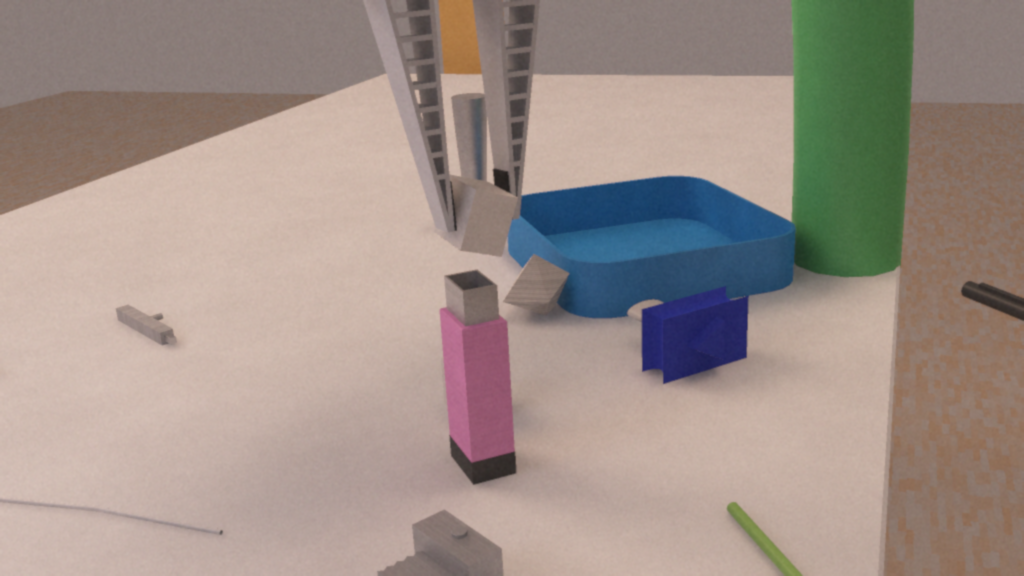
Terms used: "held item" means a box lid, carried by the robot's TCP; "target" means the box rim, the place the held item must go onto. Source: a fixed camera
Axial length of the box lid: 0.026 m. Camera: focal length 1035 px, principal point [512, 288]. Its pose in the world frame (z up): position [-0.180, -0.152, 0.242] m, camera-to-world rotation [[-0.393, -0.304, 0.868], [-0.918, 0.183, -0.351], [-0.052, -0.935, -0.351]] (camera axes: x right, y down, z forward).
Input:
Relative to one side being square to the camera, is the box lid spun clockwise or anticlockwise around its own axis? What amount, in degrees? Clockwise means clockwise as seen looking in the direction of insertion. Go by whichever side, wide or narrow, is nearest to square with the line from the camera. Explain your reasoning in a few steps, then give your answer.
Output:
Across its leading end, its midline runs from [446, 241] to [487, 247]
Square to the camera, that would run from [444, 238] to [489, 250]
So it's rolled about 28° anticlockwise
=> 28 deg anticlockwise

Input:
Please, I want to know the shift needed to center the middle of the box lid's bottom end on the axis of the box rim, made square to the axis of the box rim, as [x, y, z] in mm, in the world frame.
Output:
[-2.0, 0.5, 0.0]

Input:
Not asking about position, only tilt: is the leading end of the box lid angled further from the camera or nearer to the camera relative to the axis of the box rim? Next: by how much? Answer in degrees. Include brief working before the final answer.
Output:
If it were straight, the box lid would be seen about 72° from end-on
It's seen about 79° from end-on
Its back end leans 79 - 72 = 7° further from the camera, so its leading end points nearer to the camera
=> 7 deg nearer

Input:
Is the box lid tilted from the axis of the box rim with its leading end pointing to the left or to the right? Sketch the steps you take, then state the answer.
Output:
Leading end at [467, 244]
20 mm back along its center line: [479, 199]
If it were straight, that would be at [464, 199]
The difference has a component of 15.1 px to the right
At about 2.39 px/mm, that's 15.1 / 2.39 = 6.3 mm
Its back end leans asin(6.3 / 20) = 18° that way, so its leading end points to the left
=> left

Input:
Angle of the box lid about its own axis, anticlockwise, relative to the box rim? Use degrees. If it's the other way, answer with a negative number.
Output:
4

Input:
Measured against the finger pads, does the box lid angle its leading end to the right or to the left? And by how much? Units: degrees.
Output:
19 deg left
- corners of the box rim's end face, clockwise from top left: [443, 275], [477, 269], [497, 285], [462, 292]
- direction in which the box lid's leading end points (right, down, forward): [-0.26, 0.94, 0.22]
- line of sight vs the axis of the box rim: 70 deg

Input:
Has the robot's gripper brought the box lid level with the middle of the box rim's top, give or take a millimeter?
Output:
no
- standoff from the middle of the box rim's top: 15.4 mm
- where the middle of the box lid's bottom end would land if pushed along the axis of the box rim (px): [469, 278]
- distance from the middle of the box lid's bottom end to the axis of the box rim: 2.0 mm
